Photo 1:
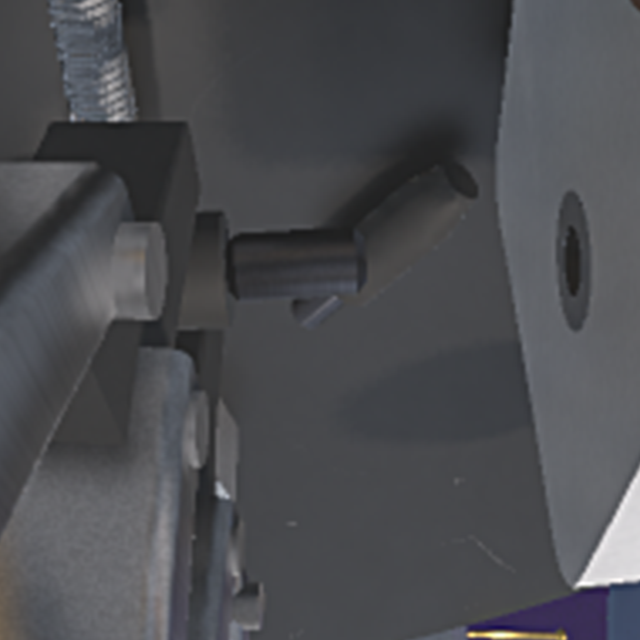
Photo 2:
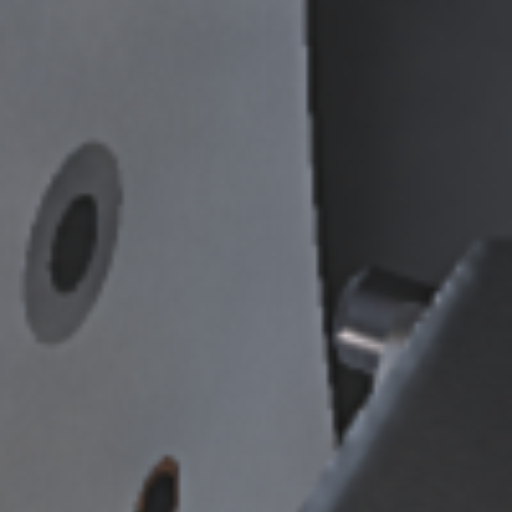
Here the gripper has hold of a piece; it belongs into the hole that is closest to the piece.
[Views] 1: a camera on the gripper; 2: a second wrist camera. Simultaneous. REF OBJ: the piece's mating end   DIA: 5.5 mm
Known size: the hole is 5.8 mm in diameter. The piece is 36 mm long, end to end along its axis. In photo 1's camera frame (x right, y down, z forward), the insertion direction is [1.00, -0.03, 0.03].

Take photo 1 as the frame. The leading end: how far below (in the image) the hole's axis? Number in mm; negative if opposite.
-1

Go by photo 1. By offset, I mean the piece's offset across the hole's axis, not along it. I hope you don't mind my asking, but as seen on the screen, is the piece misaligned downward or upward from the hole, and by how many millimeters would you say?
Upward, 1 mm
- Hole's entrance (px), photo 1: [573, 261]
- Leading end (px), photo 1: [364, 258]
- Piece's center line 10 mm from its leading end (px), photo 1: [239, 267]
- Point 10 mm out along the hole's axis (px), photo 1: [451, 266]
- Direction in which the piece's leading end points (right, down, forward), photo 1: [0.99, -0.07, 0.08]
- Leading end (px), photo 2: [346, 310]
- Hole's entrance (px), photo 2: [74, 243]
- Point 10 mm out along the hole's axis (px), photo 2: [227, 290]
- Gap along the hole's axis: 17 mm
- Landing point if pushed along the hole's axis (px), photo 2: [82, 231]
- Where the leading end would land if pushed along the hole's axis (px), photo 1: [570, 251]
